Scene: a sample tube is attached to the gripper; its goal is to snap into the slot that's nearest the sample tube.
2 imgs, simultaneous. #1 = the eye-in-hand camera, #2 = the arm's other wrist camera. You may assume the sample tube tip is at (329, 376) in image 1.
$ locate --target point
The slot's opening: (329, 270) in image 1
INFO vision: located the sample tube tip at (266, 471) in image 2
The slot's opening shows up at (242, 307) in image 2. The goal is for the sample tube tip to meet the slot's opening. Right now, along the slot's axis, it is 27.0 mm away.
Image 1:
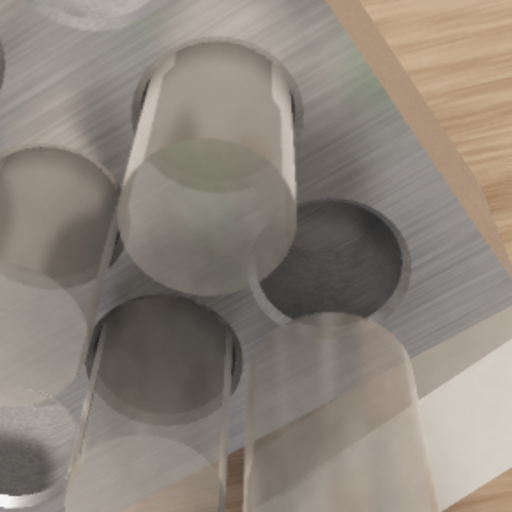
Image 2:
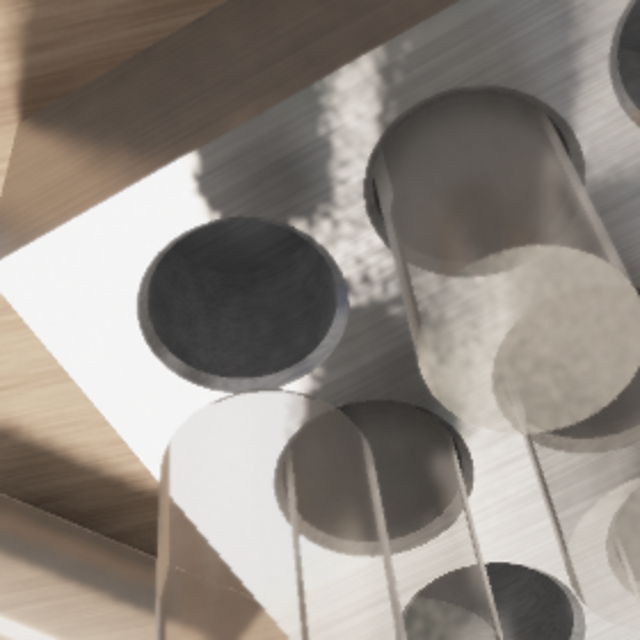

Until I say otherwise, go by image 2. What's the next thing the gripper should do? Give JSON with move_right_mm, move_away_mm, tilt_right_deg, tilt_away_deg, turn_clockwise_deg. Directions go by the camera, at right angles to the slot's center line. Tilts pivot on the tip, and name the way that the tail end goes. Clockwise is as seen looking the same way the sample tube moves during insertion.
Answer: {"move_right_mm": -1.5, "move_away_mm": -1.2, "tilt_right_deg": 0, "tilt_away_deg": 2, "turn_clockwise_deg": 0}
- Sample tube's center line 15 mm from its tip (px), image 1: (335, 460)
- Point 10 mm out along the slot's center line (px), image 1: (333, 307)
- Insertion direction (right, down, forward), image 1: [0.00, -0.33, 0.94]
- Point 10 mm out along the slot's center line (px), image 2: (245, 359)
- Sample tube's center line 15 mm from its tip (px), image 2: (274, 579)
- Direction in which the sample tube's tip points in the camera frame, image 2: [0.00, -0.36, 0.93]
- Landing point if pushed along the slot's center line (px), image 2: (255, 314)
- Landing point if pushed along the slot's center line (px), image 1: (320, 264)
